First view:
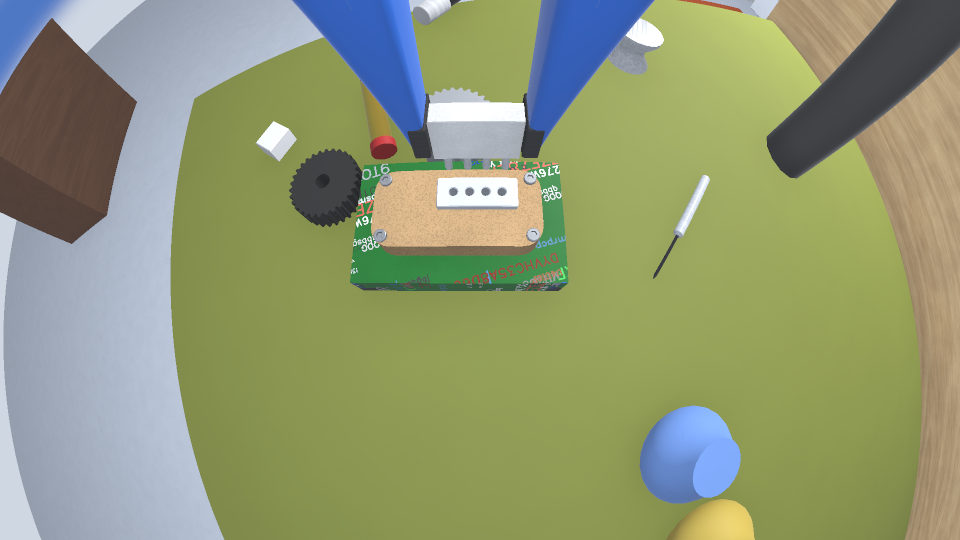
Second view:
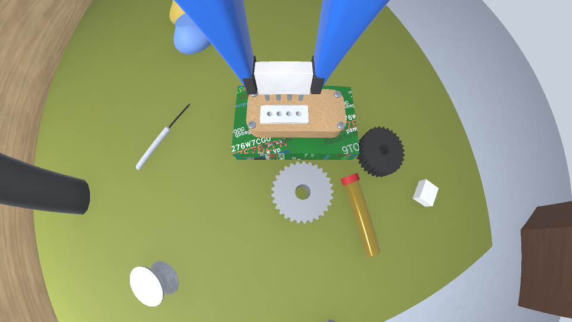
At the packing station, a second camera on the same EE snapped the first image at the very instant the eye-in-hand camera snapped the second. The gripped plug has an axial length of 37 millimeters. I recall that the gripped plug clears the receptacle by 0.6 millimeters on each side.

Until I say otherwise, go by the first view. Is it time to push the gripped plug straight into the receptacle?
Yes. It's lined up and straight, so push it straight in.

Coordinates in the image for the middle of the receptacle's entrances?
(477, 191)

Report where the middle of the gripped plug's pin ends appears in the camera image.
(477, 166)

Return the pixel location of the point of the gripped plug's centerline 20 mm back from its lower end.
(476, 139)

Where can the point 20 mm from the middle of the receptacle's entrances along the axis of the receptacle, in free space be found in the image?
(476, 171)

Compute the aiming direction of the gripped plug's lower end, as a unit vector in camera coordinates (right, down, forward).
[0.00, 0.24, 0.97]

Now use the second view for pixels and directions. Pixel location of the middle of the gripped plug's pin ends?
(284, 98)

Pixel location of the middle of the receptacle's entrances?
(284, 113)

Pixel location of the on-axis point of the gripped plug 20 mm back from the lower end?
(283, 83)

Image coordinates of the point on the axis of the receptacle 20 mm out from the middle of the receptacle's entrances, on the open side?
(284, 101)

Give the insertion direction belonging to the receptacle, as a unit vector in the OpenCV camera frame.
[0.00, 0.23, 0.97]

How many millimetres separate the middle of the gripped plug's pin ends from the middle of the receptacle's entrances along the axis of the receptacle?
24 mm

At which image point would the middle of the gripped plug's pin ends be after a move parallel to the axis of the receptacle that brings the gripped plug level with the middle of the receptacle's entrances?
(284, 113)

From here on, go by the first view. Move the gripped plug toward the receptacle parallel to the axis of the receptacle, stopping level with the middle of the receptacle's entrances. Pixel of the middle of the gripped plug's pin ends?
(477, 191)
